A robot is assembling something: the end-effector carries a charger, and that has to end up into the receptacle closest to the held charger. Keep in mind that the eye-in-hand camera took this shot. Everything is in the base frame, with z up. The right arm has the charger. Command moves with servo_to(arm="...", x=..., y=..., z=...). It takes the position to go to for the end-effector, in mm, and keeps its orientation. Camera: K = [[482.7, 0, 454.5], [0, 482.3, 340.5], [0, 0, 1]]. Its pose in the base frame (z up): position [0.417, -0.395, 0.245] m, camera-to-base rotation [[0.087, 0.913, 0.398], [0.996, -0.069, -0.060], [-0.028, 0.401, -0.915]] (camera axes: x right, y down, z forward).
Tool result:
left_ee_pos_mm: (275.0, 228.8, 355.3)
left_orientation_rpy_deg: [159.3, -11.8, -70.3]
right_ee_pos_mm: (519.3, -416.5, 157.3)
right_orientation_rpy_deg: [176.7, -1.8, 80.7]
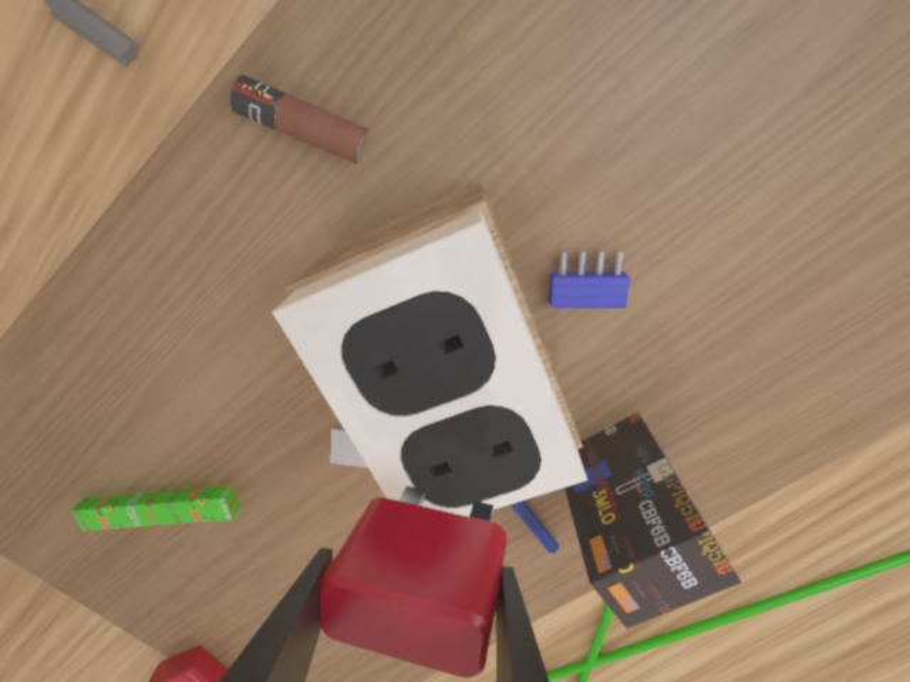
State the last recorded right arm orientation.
[176.7, -1.8, 80.7]
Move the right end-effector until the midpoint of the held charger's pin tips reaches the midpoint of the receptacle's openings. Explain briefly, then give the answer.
Now at (519.3, -416.5, 157.3)
Move by (-4.8, 7.1, -13.1)
x: 519.3 - 4.8 = 514.5
y: -416.5 + 7.1 = -409.4
z: 157.3 - 13.1 = 144.2
So: servo_to(arm="right", x=514.5, y=-409.4, z=144.2)
